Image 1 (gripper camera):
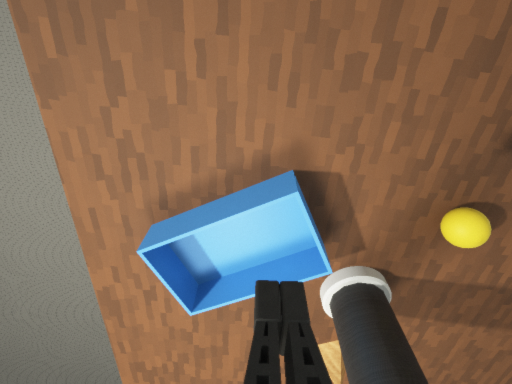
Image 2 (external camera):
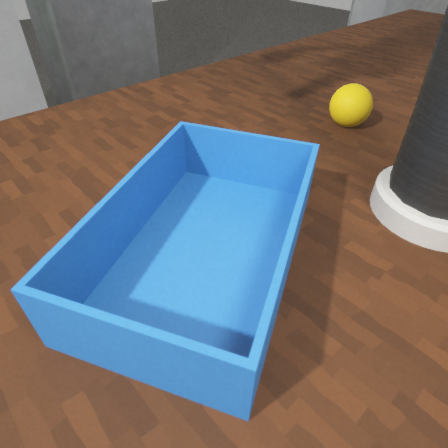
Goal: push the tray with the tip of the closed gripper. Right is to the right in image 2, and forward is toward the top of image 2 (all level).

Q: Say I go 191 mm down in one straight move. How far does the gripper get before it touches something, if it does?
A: All the way
